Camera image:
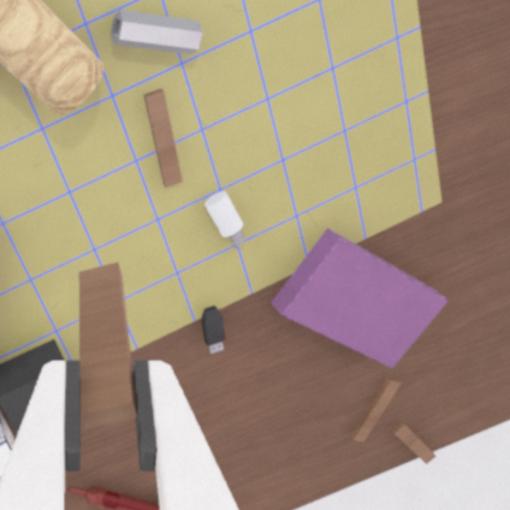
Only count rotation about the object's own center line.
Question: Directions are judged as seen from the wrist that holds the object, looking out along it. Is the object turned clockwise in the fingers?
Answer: No
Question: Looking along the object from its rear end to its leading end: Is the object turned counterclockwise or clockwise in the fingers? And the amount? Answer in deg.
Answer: Counterclockwise, 16°
